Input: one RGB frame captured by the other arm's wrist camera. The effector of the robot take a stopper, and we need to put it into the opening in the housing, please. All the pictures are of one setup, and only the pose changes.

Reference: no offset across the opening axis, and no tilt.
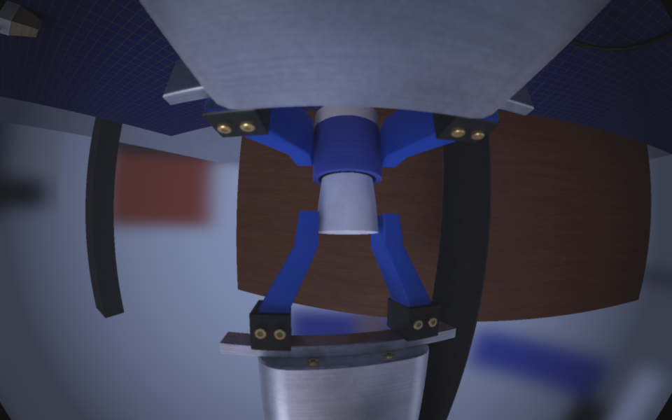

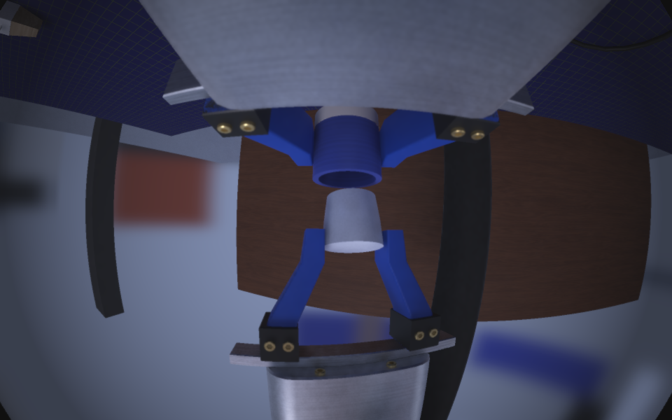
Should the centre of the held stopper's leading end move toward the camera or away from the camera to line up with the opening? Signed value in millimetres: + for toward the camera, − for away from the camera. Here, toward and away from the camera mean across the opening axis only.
7.2

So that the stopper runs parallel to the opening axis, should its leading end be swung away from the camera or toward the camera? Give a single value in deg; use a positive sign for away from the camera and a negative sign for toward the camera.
-11

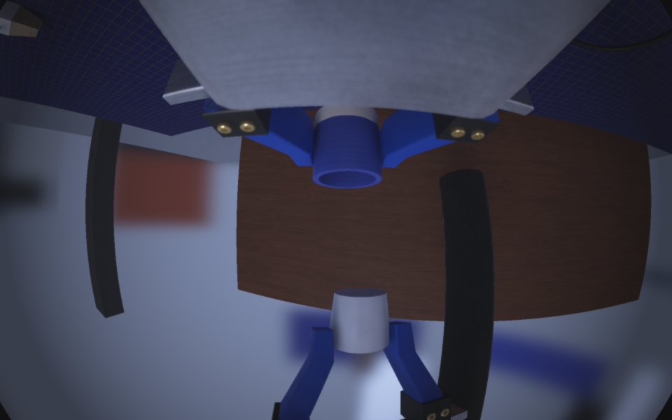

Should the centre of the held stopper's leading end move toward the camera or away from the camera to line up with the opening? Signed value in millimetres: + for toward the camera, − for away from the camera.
1.6

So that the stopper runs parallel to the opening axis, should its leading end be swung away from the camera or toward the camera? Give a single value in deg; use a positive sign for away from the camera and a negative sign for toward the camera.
0

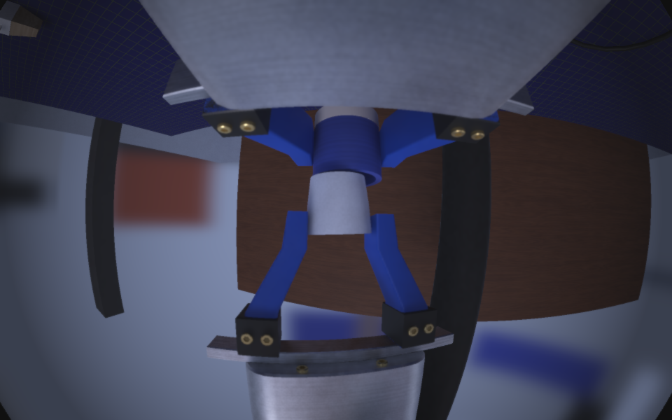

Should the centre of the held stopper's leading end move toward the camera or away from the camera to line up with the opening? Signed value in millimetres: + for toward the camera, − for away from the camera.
-6.9

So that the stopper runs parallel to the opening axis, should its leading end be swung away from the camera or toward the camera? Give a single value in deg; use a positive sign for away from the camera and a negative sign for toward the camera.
4

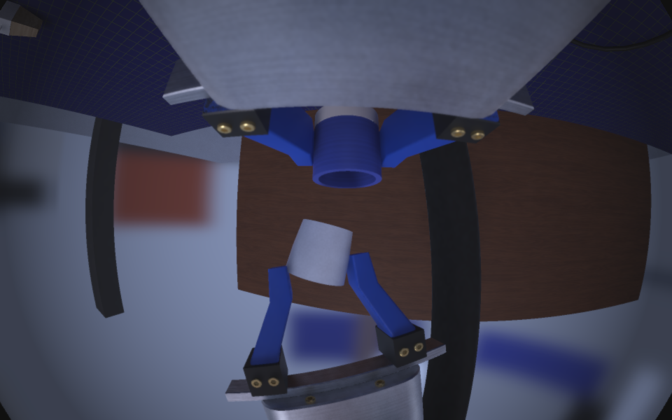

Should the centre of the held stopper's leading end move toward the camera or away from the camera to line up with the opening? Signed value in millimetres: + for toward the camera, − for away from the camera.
3.2

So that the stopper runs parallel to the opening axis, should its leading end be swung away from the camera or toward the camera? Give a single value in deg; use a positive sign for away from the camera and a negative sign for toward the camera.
1

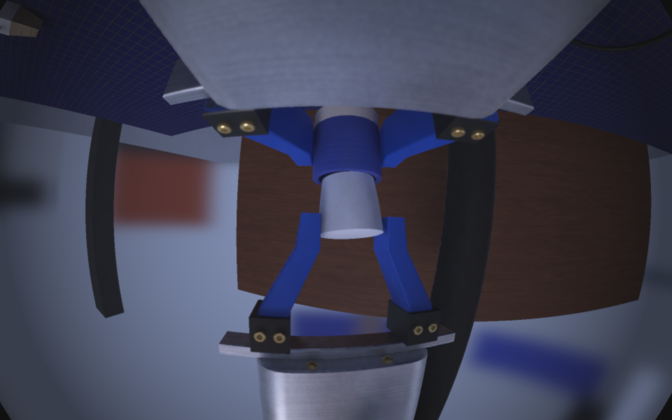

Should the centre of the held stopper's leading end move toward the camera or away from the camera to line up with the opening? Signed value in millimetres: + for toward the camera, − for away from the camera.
-2.1

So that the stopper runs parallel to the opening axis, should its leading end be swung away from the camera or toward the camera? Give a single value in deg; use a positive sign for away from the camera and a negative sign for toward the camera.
-5
